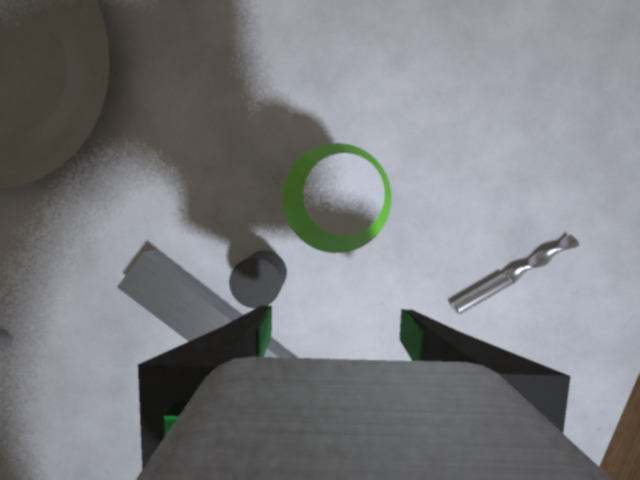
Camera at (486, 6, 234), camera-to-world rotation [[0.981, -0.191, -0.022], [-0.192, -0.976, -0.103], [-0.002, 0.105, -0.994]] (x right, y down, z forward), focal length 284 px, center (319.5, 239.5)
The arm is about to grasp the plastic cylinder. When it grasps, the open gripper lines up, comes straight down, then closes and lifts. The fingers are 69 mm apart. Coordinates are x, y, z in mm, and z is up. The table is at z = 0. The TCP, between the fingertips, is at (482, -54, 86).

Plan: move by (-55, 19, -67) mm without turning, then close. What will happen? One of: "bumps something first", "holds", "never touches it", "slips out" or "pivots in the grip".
holds

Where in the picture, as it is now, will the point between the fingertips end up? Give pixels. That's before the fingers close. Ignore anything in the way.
(257, 278)

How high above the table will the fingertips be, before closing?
19 mm

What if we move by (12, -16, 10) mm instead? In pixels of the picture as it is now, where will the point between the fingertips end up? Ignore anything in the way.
(366, 356)

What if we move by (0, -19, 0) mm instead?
(342, 354)

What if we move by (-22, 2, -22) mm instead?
(298, 312)
